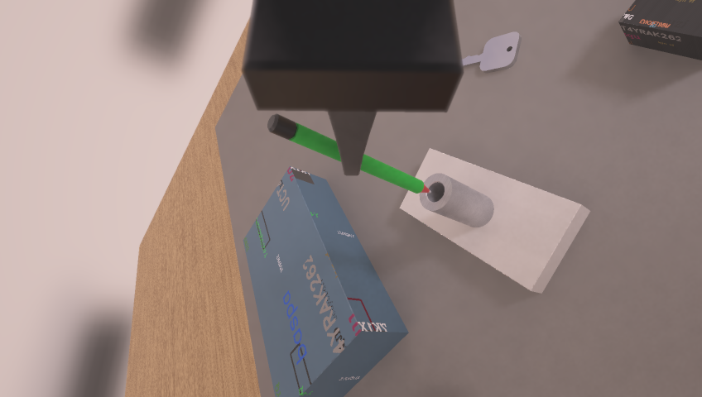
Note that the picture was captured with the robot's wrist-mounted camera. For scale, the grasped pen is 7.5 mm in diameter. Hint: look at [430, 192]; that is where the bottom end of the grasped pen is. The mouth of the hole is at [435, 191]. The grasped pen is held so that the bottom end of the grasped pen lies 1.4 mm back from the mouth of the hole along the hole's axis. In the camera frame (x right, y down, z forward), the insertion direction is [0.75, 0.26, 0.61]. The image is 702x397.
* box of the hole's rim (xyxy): [426, 181, 443, 201]
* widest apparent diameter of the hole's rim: 21 px
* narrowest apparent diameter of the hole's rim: 16 px
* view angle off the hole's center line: 40°
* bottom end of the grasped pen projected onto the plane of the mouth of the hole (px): [432, 192]
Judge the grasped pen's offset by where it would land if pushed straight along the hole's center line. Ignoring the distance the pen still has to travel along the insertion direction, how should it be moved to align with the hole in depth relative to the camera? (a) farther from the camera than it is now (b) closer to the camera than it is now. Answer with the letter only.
b
